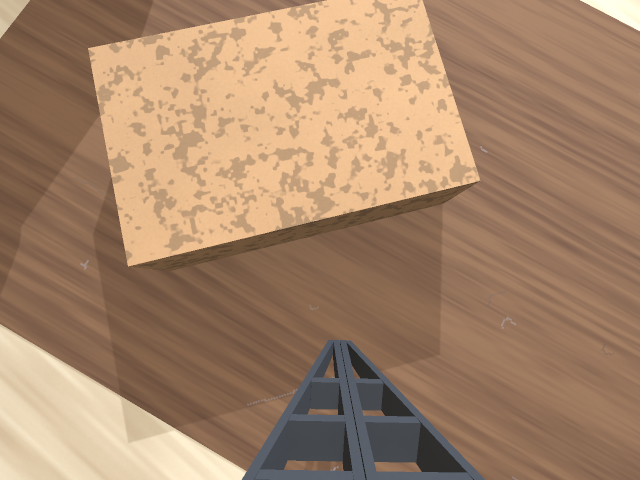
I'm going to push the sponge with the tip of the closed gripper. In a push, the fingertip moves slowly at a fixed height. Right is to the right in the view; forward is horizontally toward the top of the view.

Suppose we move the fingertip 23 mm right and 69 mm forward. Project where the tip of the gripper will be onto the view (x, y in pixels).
(406, 132)

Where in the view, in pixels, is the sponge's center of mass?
(285, 135)

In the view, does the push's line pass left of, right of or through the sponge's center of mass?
Right of it

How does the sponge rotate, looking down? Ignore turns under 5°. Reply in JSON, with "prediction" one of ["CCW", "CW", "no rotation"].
{"prediction": "CCW"}
